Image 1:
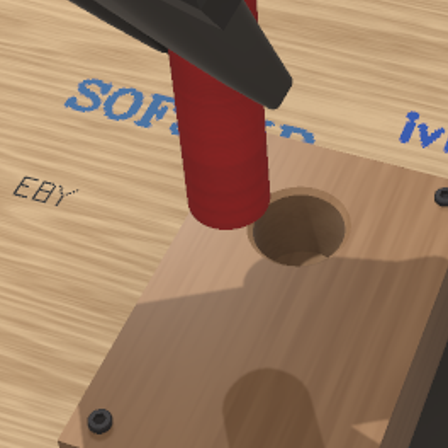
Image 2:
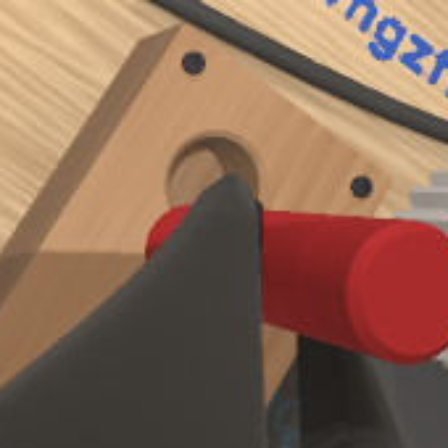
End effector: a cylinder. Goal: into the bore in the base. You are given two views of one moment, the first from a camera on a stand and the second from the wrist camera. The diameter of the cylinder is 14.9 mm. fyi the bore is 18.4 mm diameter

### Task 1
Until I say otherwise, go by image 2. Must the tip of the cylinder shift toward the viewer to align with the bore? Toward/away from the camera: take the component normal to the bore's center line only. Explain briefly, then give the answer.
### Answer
Image 2: leading end at (186, 250), bore at (217, 185)
Image 1: leading end at (229, 202), bore at (298, 225)
Let g be the gap along the axis, d the offset away from image 2's camera, and s the offset downward in image 2
s ≈ 11.6 mm
In image 2 it looks -4.7 mm out along the axis: 0.37 g + 0.92 d - 0.07 s = -4.7
In image 1 it looks 4.9 mm out along the axis: 0.65 g + 0.05 d - 0.76 s = 4.9
Solving: g = 22.1 mm, d = -13.1 mm
=> No
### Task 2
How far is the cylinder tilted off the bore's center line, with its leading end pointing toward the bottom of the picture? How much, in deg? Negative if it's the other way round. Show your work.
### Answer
Leading end at (186, 250)
50 mm back along its center line: (334, 278)
If it were straight, that would be at (334, 278)
The difference has a component of 0.0 px toward the bottom of the picture
At about 8.56 px/mm, that's 0.0 / 8.56 = 0.0 mm
Its rear end leans asin(0.0 / 50) = 0° that way
=> 0
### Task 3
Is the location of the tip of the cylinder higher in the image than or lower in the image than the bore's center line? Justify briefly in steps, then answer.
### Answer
Leading end at (186, 250), bore at (217, 185)
Gap along the axis ≈ 22.0 mm
Pushed straight in, it lands at (144, 242)
Its miss has a component of 63.7 px toward the bottom of the picture
Scale that way ≈ 5.49 px/mm
Offset = 63.7 / 5.49 = 11.6 mm
=> Lower
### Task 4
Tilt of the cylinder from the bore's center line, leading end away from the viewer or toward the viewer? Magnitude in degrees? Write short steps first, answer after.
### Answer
If it were straight, the cylinder would be seen about 21° from end-on
It's seen about 21° from end-on
Its rear end leans 21 - 21 = 0°
=> 0°
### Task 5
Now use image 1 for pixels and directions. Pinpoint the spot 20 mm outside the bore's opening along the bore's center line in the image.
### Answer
(295, 155)
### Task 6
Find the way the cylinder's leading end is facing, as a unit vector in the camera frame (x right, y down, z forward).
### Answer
[0.01, 0.75, 0.67]
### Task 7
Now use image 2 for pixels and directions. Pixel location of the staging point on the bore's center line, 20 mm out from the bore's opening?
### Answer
(261, 186)
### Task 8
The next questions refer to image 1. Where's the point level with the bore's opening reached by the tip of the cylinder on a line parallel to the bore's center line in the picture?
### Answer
(237, 279)
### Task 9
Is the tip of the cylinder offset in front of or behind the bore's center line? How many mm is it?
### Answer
12.1 mm in front
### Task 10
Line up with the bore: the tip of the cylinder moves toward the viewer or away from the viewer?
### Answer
Away
